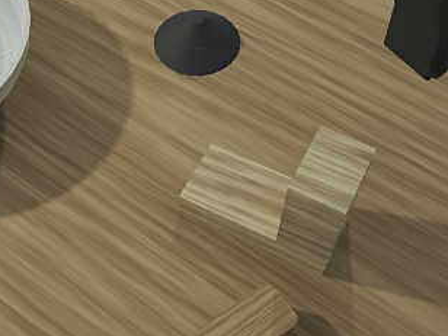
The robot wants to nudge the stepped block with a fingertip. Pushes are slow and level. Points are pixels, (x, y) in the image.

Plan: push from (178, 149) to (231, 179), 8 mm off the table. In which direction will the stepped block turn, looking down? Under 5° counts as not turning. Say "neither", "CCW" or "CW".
neither
